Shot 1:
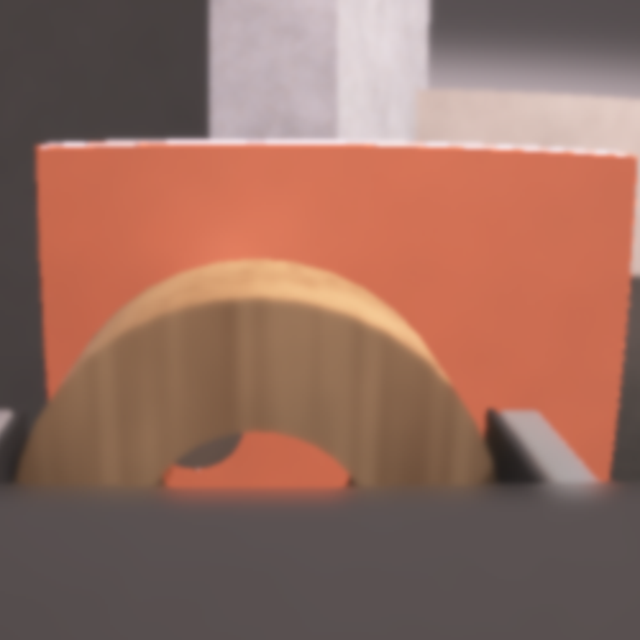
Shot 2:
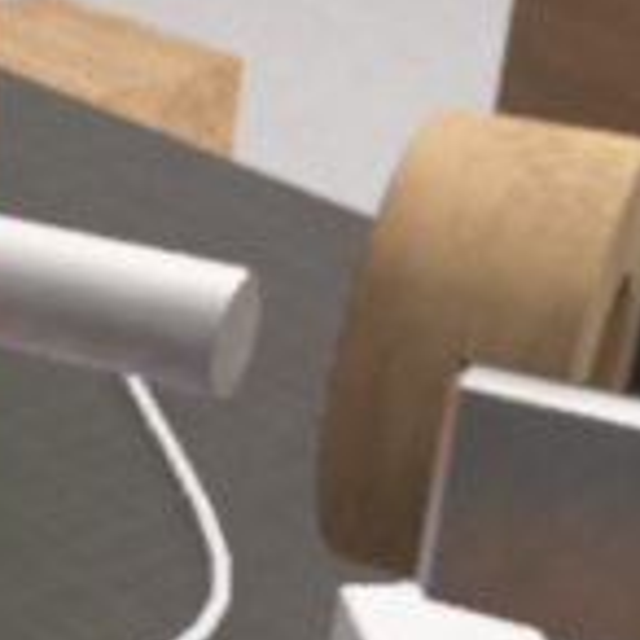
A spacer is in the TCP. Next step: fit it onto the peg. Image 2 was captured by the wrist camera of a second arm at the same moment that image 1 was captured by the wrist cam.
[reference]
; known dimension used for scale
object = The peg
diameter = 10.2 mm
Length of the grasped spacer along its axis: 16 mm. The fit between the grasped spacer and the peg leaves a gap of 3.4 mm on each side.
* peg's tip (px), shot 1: [194, 421]
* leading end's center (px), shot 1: [255, 461]
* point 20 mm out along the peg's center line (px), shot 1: [178, 502]
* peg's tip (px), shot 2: [236, 335]
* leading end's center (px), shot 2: [393, 336]
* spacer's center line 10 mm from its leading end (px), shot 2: [520, 364]
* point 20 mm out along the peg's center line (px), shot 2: [489, 393]
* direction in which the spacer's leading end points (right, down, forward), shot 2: [-0.88, -0.25, 0.41]
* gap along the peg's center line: 10.8 mm
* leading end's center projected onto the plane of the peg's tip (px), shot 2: [263, 307]
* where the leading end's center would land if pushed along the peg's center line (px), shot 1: [255, 421]
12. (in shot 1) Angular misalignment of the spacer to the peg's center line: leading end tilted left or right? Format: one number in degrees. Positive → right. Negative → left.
0.0
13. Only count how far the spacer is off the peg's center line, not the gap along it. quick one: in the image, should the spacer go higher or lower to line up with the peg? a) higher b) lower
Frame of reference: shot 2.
b
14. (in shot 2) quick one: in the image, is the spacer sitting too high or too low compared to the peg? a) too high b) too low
a
